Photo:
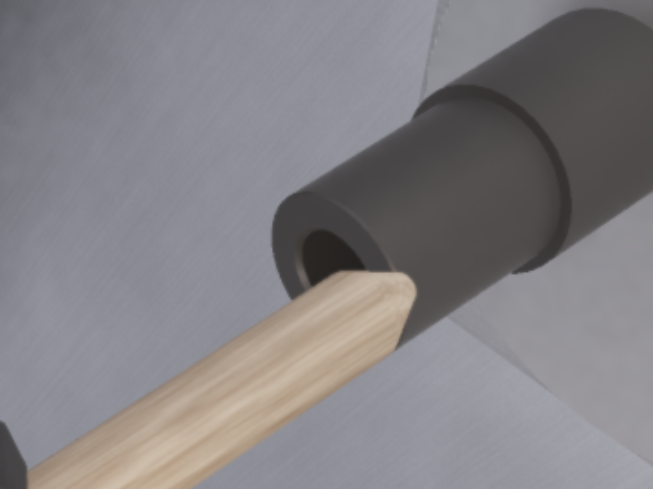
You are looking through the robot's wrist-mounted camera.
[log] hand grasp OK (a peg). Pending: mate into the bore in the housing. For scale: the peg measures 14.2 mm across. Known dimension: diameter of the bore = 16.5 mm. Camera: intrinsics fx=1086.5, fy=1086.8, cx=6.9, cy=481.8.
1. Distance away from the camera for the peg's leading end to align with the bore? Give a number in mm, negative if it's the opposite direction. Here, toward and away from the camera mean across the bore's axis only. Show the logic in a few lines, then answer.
Tip at (404, 286), bore at (333, 278)
Gap along the axis ≈ 1.4 mm
Pushed straight in, it lands at (411, 281)
Its miss has a component of 63.0 px closer to the camera
Scale that way ≈ 3.8 px/mm
Offset = 63.0 / 3.8 = 16.6 mm
Answer: 16.6

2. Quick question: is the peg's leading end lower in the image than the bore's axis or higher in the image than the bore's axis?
lower
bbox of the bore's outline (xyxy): [297, 232, 371, 323]
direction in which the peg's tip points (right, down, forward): [0.82, -0.53, 0.21]
